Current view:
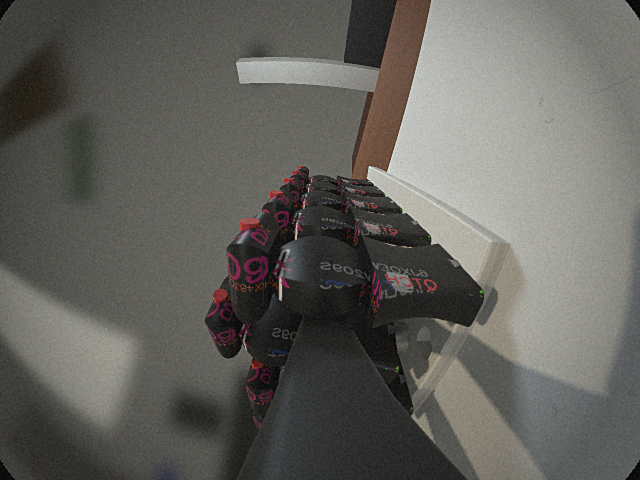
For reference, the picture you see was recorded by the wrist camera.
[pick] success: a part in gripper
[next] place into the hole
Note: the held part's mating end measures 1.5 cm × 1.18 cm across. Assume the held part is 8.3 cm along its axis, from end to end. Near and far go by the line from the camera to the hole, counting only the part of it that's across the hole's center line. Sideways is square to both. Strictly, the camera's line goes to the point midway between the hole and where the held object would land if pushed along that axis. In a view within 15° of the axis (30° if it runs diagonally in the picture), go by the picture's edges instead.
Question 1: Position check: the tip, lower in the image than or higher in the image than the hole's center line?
Higher
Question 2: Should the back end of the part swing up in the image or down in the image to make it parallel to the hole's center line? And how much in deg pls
Down, 2 deg
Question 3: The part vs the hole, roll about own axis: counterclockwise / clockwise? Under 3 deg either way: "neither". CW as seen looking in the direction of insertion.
Clockwise
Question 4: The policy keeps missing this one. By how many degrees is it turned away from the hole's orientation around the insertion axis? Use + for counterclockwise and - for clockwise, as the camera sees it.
-14°
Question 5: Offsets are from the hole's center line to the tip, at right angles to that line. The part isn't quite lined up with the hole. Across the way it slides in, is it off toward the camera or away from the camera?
away
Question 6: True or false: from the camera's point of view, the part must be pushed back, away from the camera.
False
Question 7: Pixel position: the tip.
[403, 338]
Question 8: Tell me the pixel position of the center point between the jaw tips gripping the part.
[318, 333]
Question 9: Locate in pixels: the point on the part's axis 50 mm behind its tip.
[290, 328]
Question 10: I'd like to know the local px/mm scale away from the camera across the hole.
1.0
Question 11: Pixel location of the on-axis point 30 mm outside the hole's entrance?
[357, 344]
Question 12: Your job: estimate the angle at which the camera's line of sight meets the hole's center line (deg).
63 deg
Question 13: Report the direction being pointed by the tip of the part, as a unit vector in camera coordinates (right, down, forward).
[0.99, 0.13, 0.00]
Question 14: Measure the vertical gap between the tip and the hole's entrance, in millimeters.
8 mm
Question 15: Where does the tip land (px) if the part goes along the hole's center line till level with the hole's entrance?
[419, 338]
